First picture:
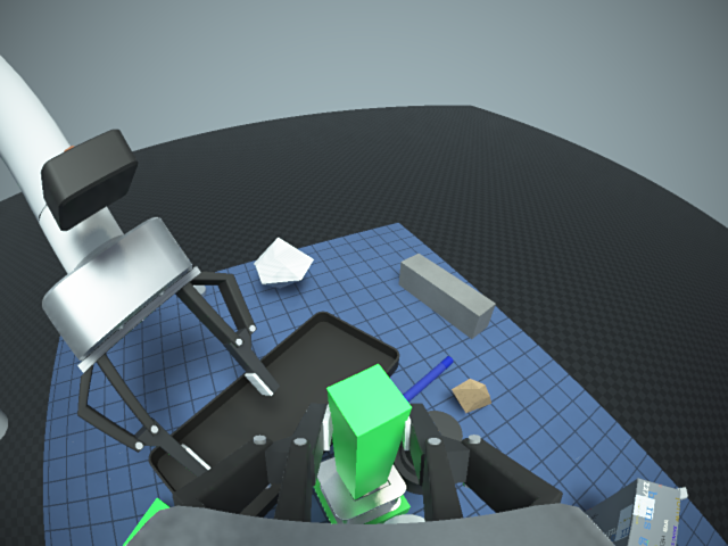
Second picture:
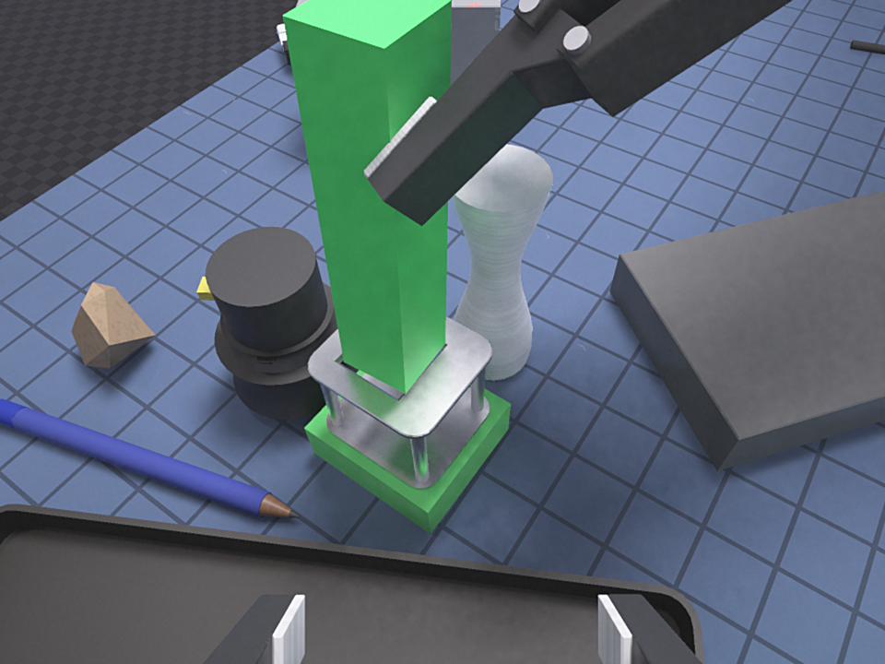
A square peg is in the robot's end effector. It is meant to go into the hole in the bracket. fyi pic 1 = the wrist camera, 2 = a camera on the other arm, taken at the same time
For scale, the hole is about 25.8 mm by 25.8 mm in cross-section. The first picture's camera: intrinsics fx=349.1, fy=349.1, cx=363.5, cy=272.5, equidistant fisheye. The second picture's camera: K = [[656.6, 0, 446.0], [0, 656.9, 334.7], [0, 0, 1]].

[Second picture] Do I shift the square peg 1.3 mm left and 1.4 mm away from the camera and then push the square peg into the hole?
No. Tilt the square peg's rear end 2° left, pivoting on its tip. Turn it 4° clockwise, as seen from its rear end. Then make that move, and push it straight in.
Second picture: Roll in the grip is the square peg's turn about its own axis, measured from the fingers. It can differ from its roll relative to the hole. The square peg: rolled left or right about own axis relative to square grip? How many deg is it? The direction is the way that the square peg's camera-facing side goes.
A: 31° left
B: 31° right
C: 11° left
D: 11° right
B
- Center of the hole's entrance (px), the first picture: [363, 476]
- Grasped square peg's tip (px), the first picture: [361, 476]
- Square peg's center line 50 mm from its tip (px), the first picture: [363, 452]
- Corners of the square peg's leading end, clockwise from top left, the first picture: [336, 470], [367, 454], [386, 482], [354, 500]
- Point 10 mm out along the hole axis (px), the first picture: [364, 471]
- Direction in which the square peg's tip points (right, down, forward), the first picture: [-0.03, 0.76, 0.65]
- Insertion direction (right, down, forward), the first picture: [-0.01, 0.79, 0.61]
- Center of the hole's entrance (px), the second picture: [391, 353]
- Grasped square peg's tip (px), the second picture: [395, 352]
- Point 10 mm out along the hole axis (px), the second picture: [388, 335]
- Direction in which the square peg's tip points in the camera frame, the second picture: [-0.01, 0.64, 0.77]
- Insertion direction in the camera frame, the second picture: [0.02, 0.61, 0.79]
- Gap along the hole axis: 1.9 mm
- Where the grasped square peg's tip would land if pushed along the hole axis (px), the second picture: [395, 355]
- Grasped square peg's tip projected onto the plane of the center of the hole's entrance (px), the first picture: [361, 477]
